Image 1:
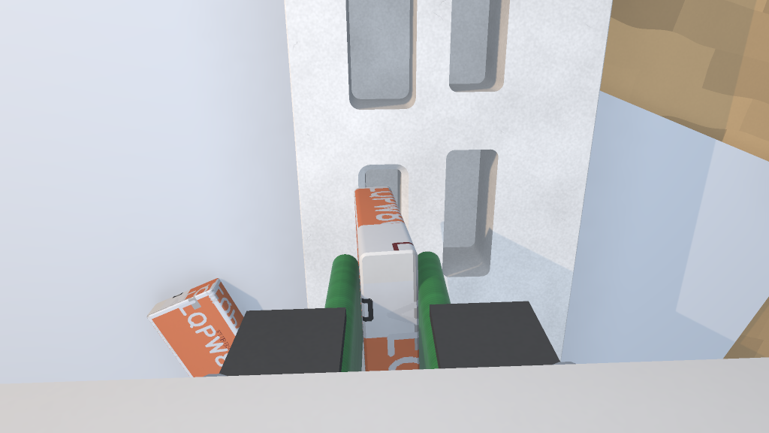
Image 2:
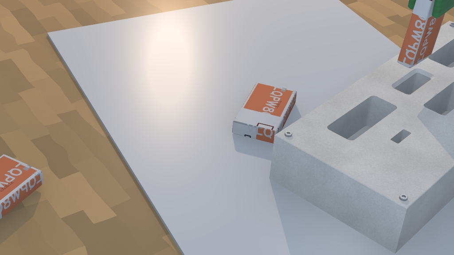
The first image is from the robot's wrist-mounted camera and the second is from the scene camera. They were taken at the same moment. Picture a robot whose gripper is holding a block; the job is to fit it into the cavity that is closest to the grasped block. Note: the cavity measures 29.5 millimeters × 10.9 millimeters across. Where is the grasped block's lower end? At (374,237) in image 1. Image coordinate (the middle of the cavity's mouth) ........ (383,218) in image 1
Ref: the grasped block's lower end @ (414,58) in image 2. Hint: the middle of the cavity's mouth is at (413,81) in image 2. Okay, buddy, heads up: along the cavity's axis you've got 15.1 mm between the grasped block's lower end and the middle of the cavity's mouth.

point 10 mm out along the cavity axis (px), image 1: (385,230)

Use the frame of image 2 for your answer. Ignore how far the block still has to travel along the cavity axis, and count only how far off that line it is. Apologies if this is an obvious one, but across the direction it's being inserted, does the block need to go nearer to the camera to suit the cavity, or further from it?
nearer
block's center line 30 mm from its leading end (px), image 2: (428,15)
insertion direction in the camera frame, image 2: [-0.06, 0.81, 0.59]
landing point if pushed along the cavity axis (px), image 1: (373,217)
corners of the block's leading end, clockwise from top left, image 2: (397,62), (418,49), (430,55), (409,68)
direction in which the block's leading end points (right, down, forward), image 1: [-0.08, -0.28, 0.96]
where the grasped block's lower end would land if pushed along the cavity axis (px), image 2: (409,79)

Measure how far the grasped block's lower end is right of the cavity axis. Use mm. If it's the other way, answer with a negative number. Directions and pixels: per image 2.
-2.7

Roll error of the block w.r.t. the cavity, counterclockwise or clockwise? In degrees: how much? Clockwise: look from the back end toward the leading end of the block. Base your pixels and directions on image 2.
counterclockwise, 1°
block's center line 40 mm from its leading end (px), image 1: (386,302)

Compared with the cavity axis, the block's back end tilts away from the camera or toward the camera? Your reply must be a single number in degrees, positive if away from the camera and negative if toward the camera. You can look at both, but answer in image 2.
3
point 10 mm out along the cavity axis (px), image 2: (416,67)

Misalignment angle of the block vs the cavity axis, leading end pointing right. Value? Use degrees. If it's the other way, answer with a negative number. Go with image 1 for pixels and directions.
-3
